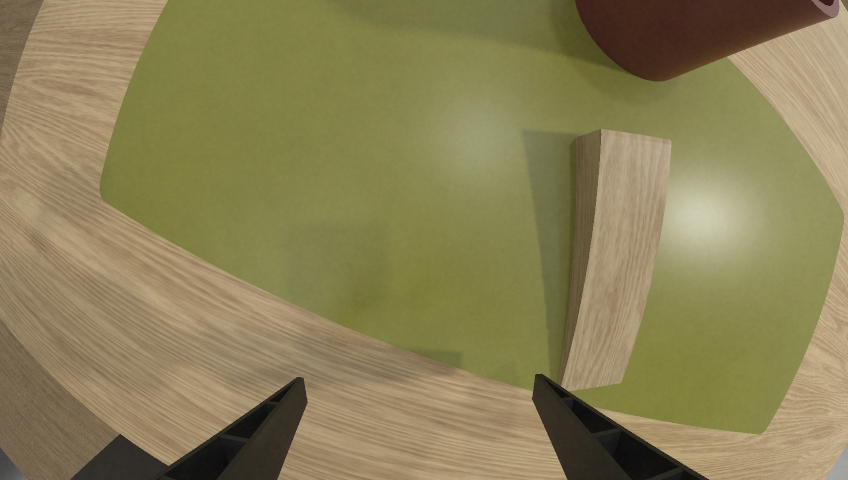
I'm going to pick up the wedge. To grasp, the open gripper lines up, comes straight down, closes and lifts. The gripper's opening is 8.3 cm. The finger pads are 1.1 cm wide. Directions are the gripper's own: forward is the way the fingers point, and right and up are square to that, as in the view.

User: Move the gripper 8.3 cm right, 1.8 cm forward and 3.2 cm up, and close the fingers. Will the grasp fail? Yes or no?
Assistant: No

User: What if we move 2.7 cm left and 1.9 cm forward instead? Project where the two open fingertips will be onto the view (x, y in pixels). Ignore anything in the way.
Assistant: [261, 361] and [456, 367]

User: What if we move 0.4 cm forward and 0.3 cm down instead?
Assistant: [309, 390] and [529, 387]

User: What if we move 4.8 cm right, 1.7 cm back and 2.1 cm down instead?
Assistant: [440, 468] and [649, 433]

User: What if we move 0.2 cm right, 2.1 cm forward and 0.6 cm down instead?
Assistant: [326, 377] and [521, 374]
